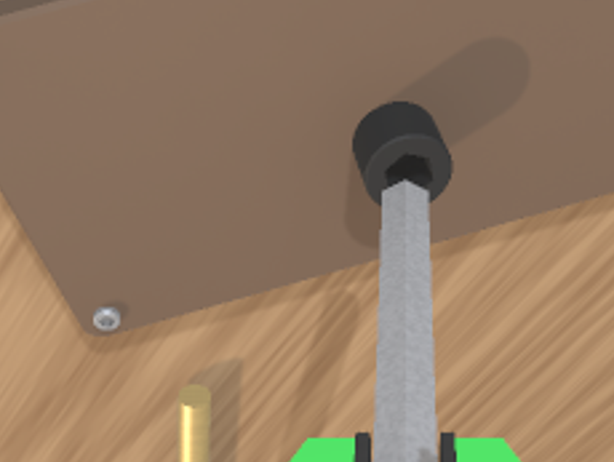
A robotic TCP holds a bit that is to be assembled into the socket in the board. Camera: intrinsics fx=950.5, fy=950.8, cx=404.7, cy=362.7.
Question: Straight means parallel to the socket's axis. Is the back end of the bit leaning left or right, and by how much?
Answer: Left, 11°
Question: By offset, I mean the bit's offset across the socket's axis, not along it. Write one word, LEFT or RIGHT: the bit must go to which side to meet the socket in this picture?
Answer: RIGHT
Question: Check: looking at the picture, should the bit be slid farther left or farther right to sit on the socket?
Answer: Farther right
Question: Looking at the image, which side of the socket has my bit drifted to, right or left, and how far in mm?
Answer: Left, 2.1 mm
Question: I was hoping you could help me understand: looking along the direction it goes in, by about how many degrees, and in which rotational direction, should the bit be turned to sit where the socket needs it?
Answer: 10° counterclockwise
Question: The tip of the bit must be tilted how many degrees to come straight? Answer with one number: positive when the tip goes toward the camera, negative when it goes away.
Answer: +9°
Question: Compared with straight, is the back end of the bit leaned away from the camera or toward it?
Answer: Toward the camera
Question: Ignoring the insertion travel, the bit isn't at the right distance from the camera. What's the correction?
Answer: Move it farther from the camera.
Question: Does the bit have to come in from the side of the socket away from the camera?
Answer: No
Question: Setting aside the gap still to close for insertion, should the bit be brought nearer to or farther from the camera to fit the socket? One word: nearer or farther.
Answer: farther
